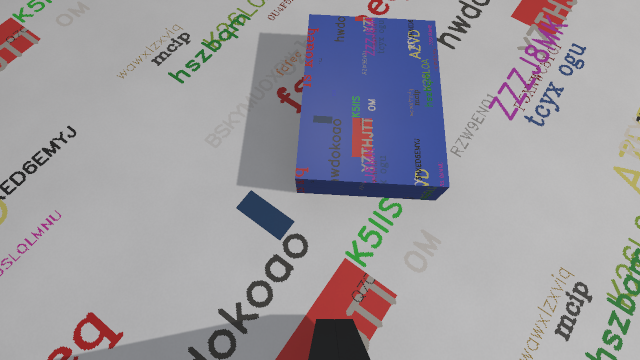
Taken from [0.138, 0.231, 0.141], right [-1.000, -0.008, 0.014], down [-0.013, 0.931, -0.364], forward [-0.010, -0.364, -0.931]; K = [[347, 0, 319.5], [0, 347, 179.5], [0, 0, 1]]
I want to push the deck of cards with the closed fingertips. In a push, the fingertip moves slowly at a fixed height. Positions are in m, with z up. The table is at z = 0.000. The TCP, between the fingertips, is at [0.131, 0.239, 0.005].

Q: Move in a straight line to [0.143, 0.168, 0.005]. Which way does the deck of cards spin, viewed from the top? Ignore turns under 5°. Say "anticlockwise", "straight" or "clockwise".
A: clockwise

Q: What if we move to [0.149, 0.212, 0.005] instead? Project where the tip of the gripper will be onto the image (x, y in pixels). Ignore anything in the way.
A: [285, 260]
